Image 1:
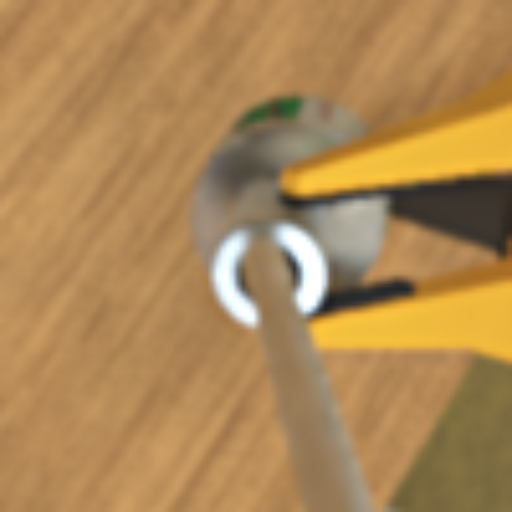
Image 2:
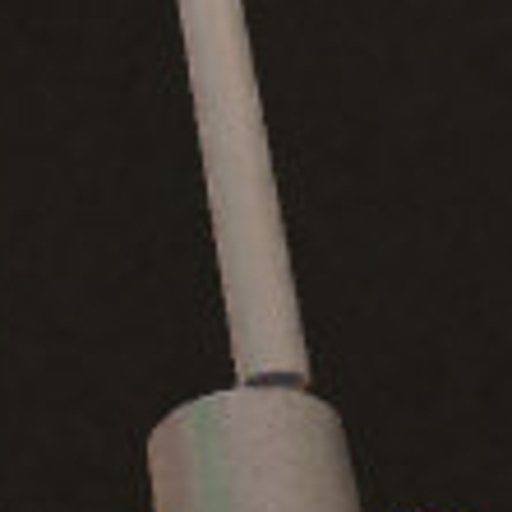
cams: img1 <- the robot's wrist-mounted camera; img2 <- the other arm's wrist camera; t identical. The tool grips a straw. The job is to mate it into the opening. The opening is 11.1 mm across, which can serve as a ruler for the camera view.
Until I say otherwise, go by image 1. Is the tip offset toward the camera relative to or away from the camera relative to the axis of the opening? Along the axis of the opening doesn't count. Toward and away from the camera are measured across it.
Toward

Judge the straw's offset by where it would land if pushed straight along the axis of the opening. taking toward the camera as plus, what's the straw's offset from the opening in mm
+4 mm

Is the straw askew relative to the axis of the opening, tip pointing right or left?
Left

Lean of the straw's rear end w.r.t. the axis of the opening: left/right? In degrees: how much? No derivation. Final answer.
Right, 10°
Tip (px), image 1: (262, 259)
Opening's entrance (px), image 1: (268, 275)
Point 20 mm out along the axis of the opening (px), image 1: (257, 311)
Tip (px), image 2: (274, 383)
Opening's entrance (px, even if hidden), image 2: (243, 434)
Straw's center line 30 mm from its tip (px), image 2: (226, 98)
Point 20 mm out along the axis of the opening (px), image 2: (211, 245)
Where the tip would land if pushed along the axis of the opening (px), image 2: (285, 436)
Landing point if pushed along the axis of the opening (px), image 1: (265, 250)

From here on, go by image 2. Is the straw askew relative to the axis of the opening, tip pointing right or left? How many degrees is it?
Left, 1°
